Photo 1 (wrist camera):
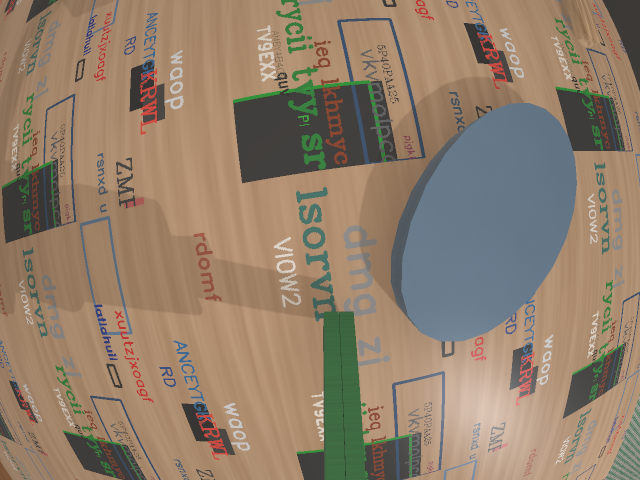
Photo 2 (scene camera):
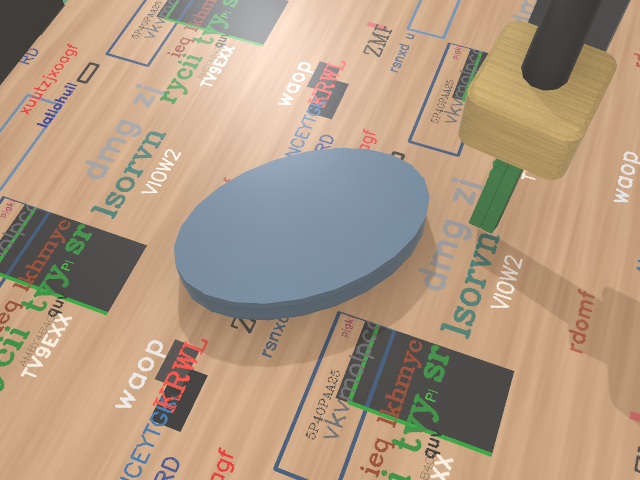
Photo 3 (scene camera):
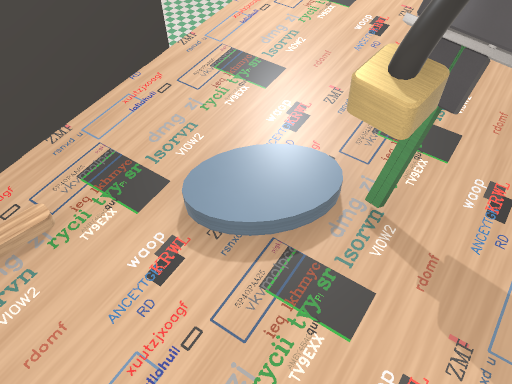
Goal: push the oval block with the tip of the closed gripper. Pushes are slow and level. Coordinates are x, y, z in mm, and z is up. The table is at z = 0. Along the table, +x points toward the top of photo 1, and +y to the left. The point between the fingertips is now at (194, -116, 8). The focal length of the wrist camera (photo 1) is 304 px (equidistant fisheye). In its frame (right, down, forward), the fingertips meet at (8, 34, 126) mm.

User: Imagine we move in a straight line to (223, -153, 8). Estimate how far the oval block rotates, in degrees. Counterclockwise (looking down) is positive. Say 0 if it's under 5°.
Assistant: 0

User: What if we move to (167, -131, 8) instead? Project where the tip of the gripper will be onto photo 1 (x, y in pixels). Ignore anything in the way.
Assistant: (369, 373)

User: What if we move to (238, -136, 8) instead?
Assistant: (386, 216)
